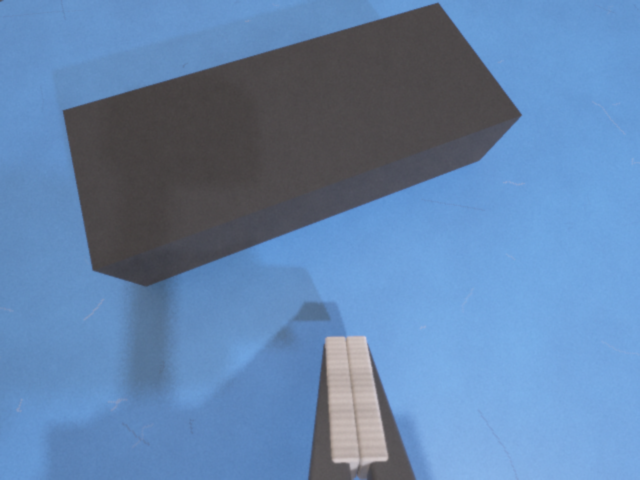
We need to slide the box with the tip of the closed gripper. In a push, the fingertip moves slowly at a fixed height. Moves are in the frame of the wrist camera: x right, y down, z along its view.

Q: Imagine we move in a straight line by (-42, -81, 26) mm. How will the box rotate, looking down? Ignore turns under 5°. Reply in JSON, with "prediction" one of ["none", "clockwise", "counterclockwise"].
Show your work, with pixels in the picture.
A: The push goes from (344, 347) to (236, 126).
In the picture, it goes mostly up.
The center of mass is at (298, 138).
The push's line passes left of the center of mass.
Pushing up, left of the center of mass, turns it clockwise.
Answer: {"prediction": "clockwise"}
